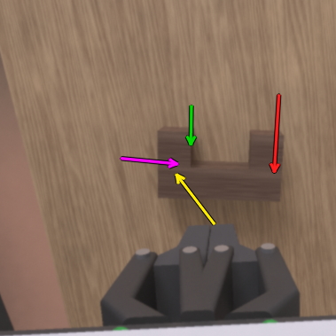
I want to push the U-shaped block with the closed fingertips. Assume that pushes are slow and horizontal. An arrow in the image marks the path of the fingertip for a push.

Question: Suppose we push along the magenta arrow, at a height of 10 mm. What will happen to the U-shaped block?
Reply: It slides along with almost no turn.
